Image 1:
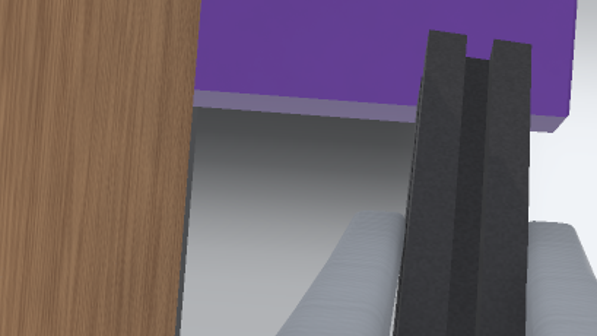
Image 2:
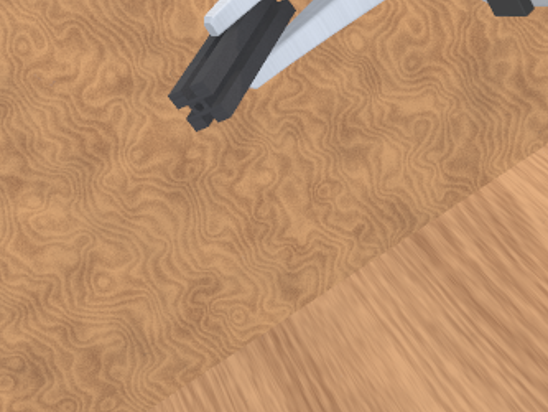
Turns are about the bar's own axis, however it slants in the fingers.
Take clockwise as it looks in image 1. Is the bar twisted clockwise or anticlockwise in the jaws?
Clockwise
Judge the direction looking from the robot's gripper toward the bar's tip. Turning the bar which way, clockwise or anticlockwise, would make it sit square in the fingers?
Anticlockwise
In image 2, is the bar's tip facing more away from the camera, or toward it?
Toward
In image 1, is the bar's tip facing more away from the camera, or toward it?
Away
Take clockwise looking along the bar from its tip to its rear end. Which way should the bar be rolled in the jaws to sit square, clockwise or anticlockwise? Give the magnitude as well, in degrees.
Clockwise, 6°
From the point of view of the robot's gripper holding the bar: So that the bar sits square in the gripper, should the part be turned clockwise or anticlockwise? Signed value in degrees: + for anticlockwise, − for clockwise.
6
